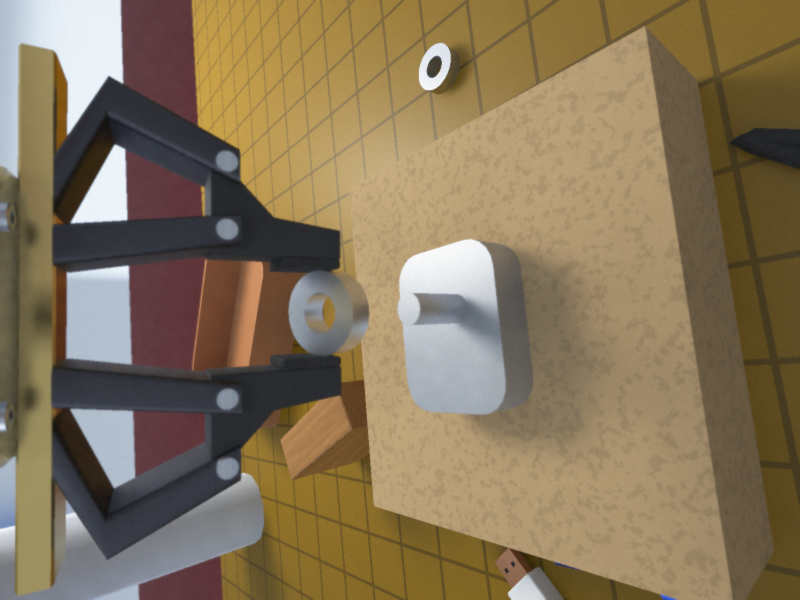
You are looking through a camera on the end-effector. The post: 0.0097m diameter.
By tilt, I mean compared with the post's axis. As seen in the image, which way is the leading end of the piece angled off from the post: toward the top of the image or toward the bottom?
top

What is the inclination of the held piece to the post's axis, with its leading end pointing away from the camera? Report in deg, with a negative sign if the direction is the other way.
16

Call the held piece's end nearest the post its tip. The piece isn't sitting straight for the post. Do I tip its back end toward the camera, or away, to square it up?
Away

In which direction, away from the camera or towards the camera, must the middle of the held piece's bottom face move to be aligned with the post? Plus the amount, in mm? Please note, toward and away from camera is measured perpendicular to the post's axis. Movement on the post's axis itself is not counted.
towards, 5.0 mm
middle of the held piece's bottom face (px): [337, 312]
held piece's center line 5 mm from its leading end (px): [324, 312]
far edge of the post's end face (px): [397, 309]
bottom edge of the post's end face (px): [408, 325]
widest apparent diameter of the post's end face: 33 px
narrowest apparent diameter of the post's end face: 22 px
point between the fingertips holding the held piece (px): [331, 312]
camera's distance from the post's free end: 13.7 cm
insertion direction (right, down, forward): [0.74, 0.01, 0.67]
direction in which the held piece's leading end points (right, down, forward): [0.53, -0.02, 0.85]
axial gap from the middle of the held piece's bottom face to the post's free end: 22.0 mm
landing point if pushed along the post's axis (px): [397, 311]
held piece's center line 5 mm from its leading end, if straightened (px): [321, 312]
